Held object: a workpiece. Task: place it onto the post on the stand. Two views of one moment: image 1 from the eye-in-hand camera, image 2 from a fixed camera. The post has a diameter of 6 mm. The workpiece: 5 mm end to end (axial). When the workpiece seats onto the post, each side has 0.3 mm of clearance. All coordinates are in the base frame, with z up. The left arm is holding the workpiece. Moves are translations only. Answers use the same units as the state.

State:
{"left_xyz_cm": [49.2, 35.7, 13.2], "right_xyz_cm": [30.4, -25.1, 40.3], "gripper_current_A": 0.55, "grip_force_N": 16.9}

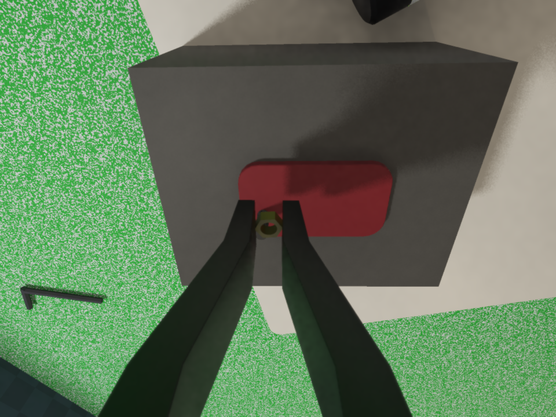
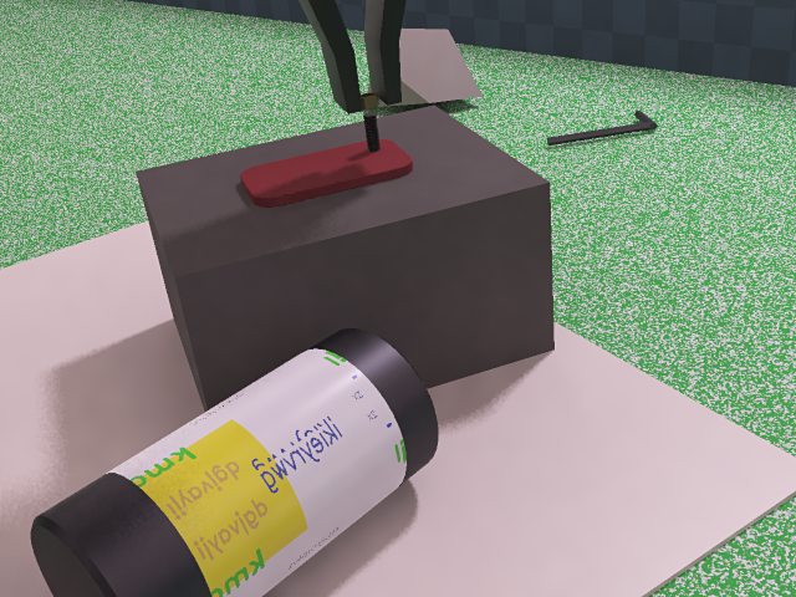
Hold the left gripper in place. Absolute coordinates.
[49.2, 35.7, 13.2]
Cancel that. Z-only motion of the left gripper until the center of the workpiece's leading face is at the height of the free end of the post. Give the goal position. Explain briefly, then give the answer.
Now at [49.2, 35.7, 13.2]
Move by [0.0, 0.0, -0.7]
x: 49.2 + 0.0 = 49.2
y: 35.7 + 0.0 = 35.7
z: 13.2 - 0.7 = 12.5
=> [49.2, 35.7, 12.5]
